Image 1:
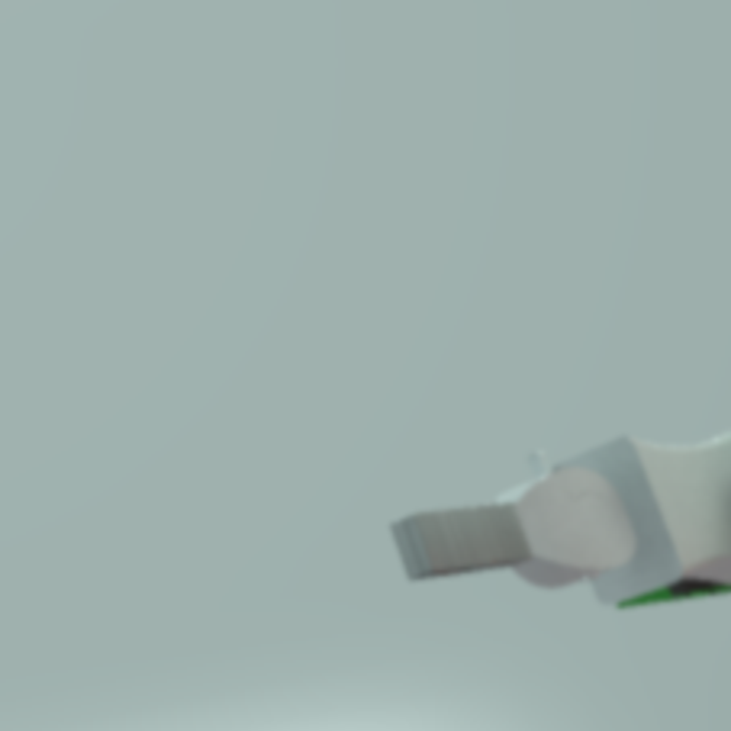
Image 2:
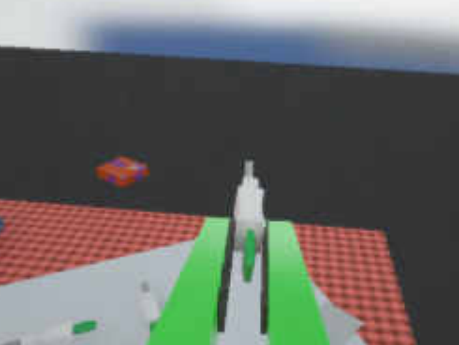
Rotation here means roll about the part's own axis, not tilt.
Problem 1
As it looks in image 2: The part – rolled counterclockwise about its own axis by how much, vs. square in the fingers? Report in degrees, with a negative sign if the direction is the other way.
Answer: -7.1
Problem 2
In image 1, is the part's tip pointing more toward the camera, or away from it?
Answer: Toward
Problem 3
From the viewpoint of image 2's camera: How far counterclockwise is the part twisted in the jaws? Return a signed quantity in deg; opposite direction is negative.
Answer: -7.1
